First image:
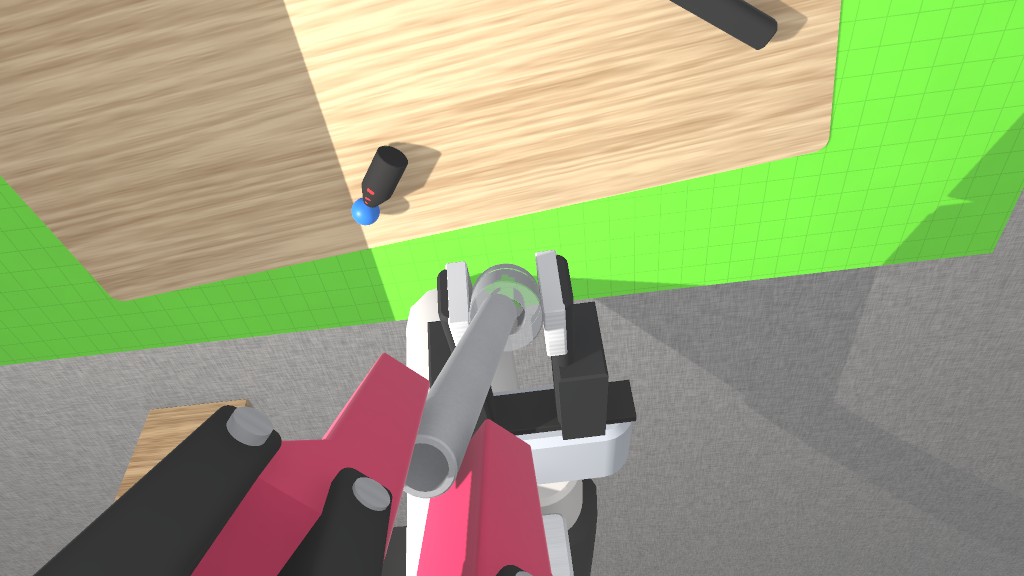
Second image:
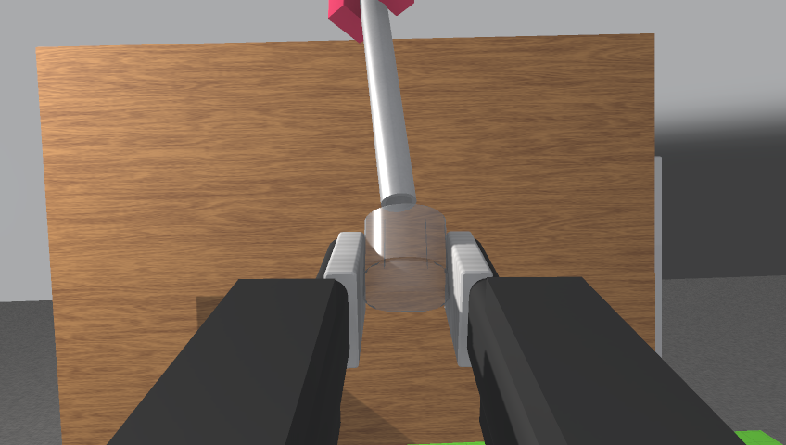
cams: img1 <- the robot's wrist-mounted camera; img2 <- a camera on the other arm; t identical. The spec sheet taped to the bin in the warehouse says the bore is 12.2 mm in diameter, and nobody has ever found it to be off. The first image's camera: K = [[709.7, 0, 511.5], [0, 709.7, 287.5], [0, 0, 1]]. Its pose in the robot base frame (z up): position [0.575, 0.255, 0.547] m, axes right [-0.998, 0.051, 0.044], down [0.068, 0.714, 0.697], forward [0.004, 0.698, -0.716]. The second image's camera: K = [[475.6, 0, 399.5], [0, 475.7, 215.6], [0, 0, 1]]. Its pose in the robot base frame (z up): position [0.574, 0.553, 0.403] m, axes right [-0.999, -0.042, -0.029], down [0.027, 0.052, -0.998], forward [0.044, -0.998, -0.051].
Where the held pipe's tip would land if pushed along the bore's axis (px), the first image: (498, 303)
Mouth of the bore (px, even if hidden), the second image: (405, 221)
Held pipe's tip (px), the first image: (498, 311)
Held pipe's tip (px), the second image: (398, 202)
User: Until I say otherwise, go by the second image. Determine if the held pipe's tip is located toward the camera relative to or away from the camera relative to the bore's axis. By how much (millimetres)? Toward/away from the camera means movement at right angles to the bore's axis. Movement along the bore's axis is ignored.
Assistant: 4.7 mm away
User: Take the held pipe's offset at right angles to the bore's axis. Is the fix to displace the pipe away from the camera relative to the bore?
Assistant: No
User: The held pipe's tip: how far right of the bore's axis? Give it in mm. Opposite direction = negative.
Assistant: -1.8
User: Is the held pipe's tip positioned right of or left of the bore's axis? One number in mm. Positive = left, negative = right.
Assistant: 1.8
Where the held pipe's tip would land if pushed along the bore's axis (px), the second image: (399, 228)
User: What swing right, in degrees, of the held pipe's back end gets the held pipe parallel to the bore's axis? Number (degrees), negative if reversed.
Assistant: 6
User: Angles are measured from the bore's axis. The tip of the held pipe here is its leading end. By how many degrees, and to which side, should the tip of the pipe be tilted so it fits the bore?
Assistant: 6° to the left
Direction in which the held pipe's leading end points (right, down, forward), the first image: [0.10, -0.21, 0.97]
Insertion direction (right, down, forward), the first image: [-0.01, -0.27, 0.96]
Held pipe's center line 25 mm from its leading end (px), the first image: (487, 334)
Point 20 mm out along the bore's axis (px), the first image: (506, 338)
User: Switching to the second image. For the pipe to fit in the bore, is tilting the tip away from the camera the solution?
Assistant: Yes
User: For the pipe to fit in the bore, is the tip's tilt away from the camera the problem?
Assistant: No
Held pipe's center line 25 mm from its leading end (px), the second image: (390, 139)
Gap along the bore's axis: 8.4 mm
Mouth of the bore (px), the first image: (506, 317)
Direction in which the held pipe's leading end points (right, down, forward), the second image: [0.11, 0.86, -0.50]
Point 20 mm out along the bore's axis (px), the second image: (404, 162)
